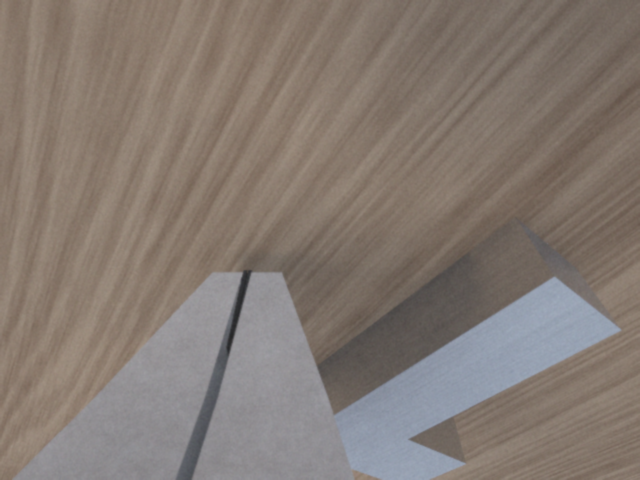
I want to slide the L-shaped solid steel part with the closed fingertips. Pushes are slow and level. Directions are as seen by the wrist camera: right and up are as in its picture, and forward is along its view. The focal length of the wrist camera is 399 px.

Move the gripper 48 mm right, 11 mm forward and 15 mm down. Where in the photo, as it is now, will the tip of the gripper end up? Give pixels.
[465, 354]

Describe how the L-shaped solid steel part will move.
It slides, and turns clockwise by about 40° (seen from above).
